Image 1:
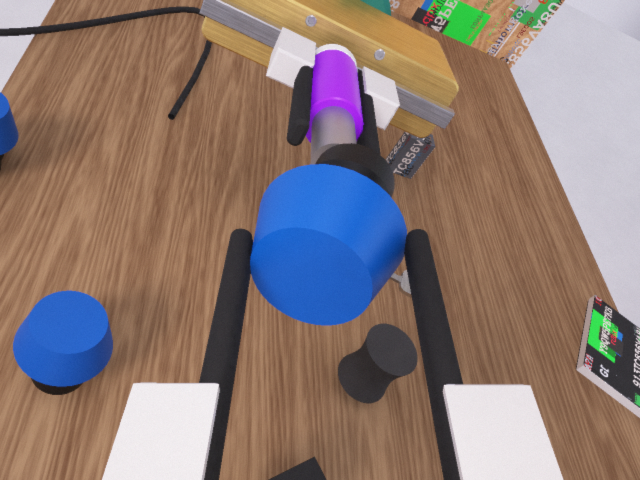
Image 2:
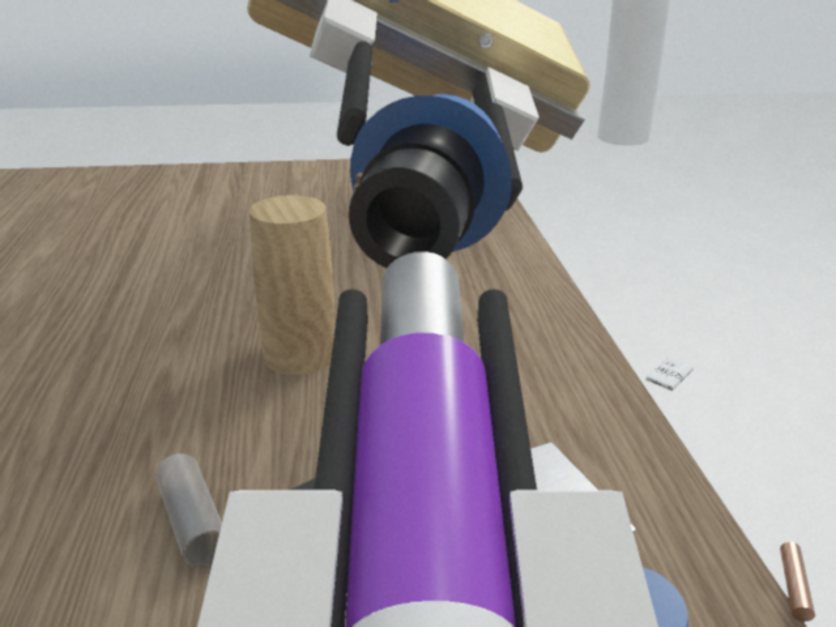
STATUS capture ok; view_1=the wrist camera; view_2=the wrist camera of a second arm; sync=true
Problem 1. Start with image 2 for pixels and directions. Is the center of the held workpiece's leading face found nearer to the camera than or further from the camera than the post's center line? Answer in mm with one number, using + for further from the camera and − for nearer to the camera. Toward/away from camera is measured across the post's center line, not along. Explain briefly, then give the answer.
Image 2: leading end at [402, 223], post at [420, 284]
Image 1: leading end at [353, 180], post at [334, 165]
Let g be the gap along the axis, d the offset away from image 2's camera, and s the offset to the right in image 2
s ≈ -3.5 mm
In image 2 it looks 13.5 mm out along the axis: 0.59 g - 0.81 d - 0.02 s = 13.5
In image 1 it looks 4.8 mm out along the axis: 0.5 g + 0.76 d - 0.41 s = 4.8
Solving: g = 15.2 mm, d = -5.5 mm
=> -5.5

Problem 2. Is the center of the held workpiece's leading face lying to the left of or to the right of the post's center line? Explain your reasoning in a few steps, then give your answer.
Leading end at [402, 223], post at [420, 284]
Gap along the axis ≈ 15.0 mm
Pushed straight on, it lands at [402, 262]
Its miss has a component of 17.1 px to the left
Scale that way ≈ 4.87 px/mm
Offset = 17.1 / 4.87 = 3.5 mm
=> left

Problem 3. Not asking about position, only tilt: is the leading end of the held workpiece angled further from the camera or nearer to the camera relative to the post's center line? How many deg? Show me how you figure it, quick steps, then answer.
Leading end at [402, 223]
30 mm back along its center line: [431, 174]
If it were straight, that would be at [403, 159]
The difference has a component of 13.2 px further from the camera
At about 3.62 px/mm, that's 13.2 / 3.62 = 3.6 mm
Its back end leans asin(3.6 / 30) = 7° that way, so its leading end points nearer to the camera
=> 7° nearer

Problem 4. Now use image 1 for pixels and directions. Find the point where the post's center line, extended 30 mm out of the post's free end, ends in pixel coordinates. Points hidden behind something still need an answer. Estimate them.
[335, 218]

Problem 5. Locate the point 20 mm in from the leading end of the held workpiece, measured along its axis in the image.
[337, 217]

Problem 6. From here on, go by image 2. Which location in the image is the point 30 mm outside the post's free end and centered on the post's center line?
[418, 209]

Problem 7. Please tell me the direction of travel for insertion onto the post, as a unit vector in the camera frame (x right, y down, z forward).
[0.01, 0.64, -0.77]

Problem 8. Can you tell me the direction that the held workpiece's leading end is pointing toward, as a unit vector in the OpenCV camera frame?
[-0.23, 0.53, -0.82]

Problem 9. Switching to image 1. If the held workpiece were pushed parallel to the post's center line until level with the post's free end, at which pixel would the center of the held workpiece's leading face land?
[351, 155]
